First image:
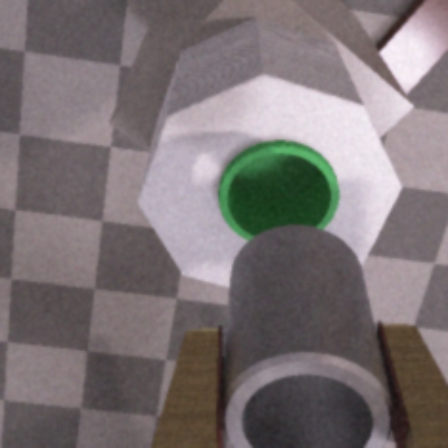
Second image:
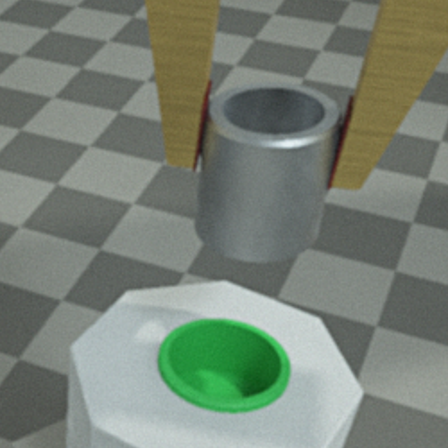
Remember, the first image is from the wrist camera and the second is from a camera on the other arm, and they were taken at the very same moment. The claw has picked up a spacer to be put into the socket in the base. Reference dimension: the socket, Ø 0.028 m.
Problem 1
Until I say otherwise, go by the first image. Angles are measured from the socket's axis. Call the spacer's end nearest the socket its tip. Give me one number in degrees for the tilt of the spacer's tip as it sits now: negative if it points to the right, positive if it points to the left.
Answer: -3°
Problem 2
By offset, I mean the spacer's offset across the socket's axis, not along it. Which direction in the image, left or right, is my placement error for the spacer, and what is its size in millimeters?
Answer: Right, 1.5 mm
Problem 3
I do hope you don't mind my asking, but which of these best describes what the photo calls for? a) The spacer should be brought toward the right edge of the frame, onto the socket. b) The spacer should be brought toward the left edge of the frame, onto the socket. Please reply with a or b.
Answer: b
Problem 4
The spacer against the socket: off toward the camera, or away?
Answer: toward the camera
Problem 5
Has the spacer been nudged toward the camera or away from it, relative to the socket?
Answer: Toward it
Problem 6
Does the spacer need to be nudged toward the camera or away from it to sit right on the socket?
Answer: Away from it
